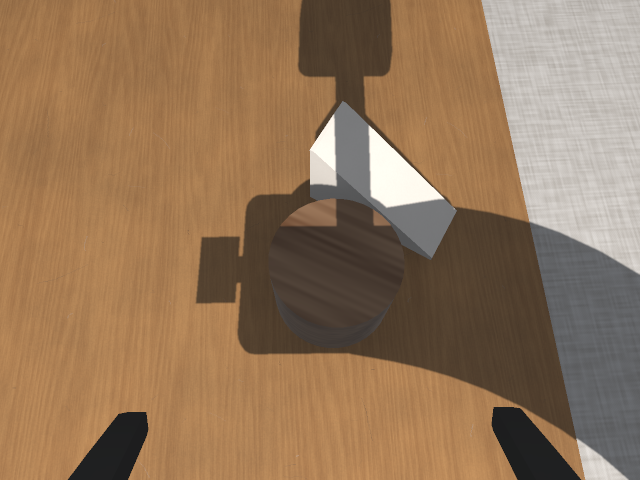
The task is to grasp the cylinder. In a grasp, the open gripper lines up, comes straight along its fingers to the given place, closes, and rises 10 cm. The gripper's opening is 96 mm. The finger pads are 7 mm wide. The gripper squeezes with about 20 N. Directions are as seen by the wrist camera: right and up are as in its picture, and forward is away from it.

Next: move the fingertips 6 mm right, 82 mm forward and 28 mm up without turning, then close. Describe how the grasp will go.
It's held firmly, and lifts cleanly.

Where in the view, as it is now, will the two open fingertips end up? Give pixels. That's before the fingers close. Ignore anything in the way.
(222, 290) and (443, 288)

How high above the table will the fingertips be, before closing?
36 mm

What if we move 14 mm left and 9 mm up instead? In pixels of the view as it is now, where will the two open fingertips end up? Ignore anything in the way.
(95, 387) and (441, 382)

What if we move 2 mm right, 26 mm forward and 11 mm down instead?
(179, 428) and (473, 424)

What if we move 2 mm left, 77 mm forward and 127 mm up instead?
(201, 57) and (427, 57)

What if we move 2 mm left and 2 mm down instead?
(141, 429) and (486, 424)
